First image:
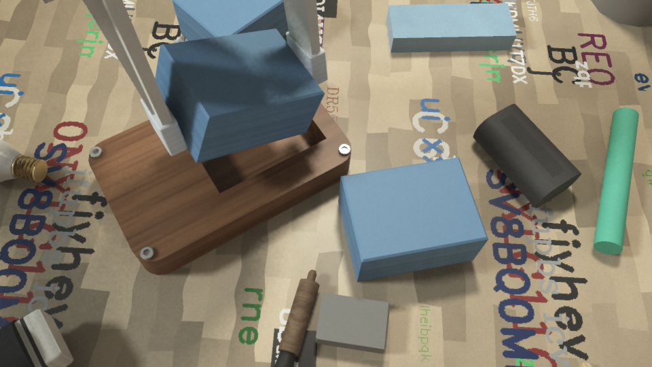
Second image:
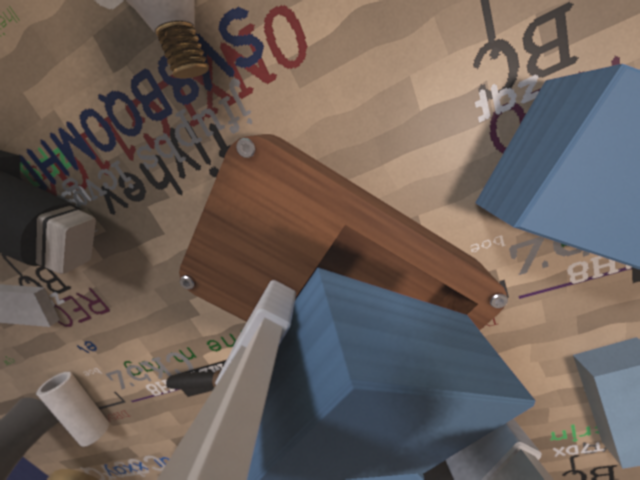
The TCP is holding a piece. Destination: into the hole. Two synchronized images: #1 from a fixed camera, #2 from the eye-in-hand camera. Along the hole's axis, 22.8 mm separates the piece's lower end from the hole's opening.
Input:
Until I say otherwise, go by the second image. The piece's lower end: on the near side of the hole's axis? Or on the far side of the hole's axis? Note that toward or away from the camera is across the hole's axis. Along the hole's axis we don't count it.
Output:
near side
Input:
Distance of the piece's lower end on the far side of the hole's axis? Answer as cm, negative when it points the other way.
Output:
-0.55
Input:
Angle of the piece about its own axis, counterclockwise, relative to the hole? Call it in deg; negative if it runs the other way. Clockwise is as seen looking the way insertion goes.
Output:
1
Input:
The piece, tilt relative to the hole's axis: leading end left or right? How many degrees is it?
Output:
left, 15°
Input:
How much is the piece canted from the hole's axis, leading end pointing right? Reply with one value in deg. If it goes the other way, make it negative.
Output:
-15
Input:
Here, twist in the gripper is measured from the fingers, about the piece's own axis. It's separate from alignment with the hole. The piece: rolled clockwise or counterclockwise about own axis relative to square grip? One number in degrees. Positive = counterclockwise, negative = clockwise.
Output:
0
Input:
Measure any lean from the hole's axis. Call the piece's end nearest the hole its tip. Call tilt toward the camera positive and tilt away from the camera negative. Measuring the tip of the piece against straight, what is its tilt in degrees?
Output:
+14°
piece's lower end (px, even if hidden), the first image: [231, 113]
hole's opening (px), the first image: [252, 131]
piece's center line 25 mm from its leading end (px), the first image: [243, 75]
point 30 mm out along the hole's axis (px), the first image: [247, 96]
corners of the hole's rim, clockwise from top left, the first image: [178, 125], [281, 77], [326, 138], [219, 193]
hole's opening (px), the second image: [378, 307]
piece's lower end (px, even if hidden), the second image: [361, 338]
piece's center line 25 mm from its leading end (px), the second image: [393, 425]
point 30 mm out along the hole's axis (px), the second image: [387, 369]
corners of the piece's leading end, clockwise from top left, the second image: [318, 269], [461, 314], [387, 381], [252, 365]
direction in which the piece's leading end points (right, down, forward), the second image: [-0.20, -0.57, 0.80]
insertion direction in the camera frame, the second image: [0.10, -0.40, 0.91]
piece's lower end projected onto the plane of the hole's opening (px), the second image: [358, 297]
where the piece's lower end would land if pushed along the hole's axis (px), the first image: [237, 140]
